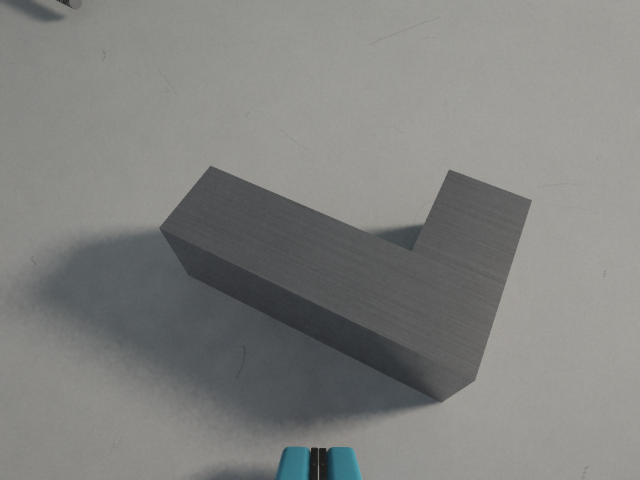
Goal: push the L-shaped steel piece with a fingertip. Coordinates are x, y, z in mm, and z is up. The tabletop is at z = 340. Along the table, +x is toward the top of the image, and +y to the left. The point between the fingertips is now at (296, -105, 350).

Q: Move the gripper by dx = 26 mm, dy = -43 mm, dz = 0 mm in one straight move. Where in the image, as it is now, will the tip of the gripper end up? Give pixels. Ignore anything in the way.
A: (453, 372)

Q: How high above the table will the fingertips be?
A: 10 mm

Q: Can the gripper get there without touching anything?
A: No.
